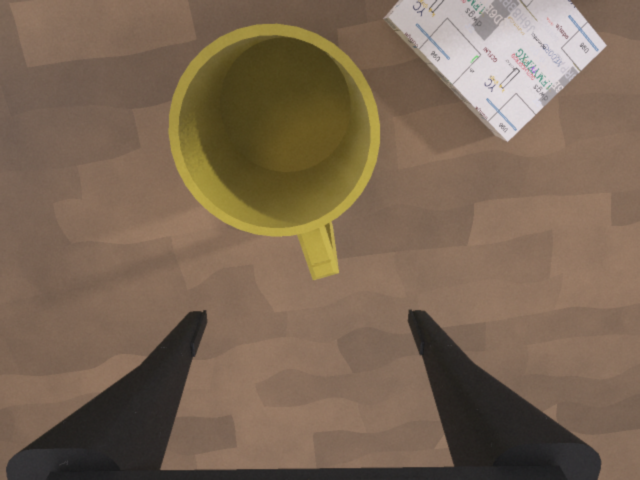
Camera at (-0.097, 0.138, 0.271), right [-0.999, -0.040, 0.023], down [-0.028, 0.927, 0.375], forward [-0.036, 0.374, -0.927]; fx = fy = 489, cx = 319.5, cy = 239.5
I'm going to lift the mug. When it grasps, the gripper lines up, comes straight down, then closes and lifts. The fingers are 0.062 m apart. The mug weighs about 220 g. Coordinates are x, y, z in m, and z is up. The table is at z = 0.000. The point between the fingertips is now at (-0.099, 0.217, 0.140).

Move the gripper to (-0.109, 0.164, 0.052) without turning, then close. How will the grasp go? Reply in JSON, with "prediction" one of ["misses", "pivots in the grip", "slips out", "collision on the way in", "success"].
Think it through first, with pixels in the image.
Open fingertips: (263, 105) and (405, 106)
Their height above the table: 0.052 m
Way in: clear.
The fingers overlap it by 0.041 m from their tips.
Width at the pads: 0.004 m
Once gripped, the pads press on it head-on.
Weight: about 220 g
Center of mass: (286, 130), 0.036 m horizontally from the middle of where it's gripped
The pads can hold that.
Answer: {"prediction": "success"}

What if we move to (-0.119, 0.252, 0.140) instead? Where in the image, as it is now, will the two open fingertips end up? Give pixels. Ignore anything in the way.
(272, 408) and (455, 407)

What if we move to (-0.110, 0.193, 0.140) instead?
(239, 245) and (451, 245)

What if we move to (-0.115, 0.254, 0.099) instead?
(267, 344) and (416, 343)

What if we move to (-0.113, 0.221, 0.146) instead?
(249, 339) and (455, 338)
